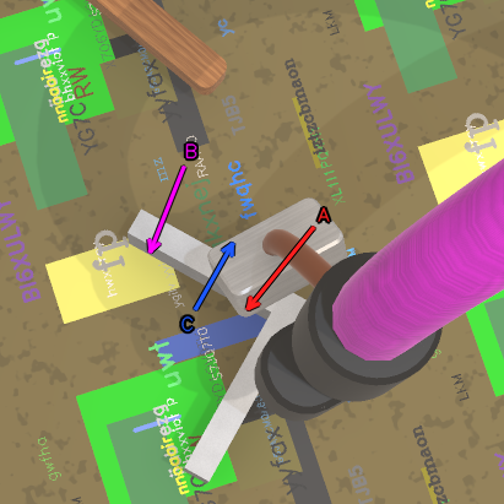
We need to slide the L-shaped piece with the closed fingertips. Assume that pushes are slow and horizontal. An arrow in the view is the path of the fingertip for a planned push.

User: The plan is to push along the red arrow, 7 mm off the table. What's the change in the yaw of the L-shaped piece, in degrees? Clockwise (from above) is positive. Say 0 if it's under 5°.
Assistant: 0
